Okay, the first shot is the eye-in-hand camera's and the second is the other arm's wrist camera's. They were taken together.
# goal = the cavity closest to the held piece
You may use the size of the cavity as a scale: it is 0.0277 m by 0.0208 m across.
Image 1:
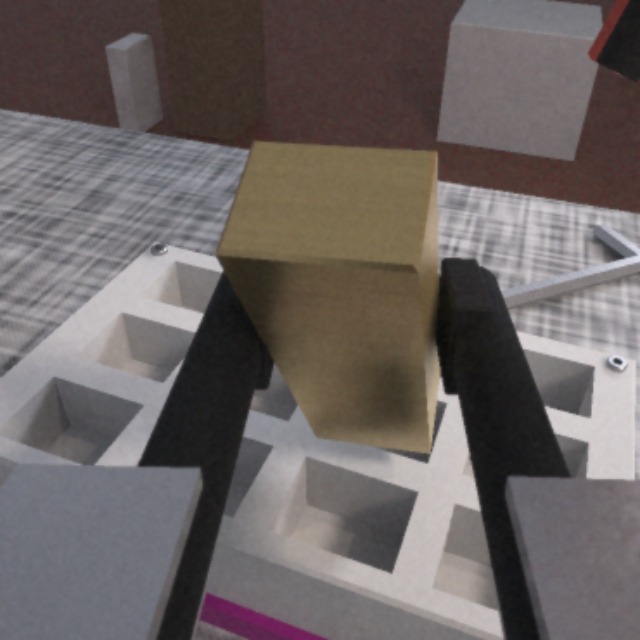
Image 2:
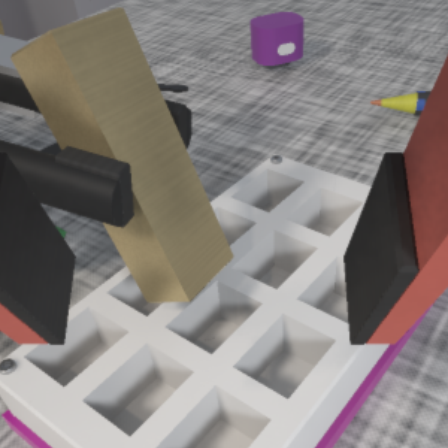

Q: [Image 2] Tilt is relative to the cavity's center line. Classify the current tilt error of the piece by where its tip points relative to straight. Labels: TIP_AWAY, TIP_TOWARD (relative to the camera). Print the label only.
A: TIP_TOWARD
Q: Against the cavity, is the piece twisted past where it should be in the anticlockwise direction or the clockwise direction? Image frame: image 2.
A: anticlockwise
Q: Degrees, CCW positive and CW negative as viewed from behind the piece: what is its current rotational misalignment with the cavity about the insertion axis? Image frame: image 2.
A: 8°
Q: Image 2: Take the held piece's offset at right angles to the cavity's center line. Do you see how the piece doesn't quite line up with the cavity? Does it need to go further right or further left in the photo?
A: It needs to go further right.
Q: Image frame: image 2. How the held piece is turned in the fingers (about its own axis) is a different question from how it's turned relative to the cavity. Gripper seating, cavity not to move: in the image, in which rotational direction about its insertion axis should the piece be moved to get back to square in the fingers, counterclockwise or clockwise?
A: Counterclockwise
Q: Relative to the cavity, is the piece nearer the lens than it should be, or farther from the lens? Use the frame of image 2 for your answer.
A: Farther
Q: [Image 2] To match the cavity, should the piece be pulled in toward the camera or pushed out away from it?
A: Pulled in
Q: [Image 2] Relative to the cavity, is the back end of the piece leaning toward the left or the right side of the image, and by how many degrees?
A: Toward the left side, 16 degrees
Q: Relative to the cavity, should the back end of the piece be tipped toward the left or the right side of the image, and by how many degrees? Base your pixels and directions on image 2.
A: Toward the right side, 16 degrees
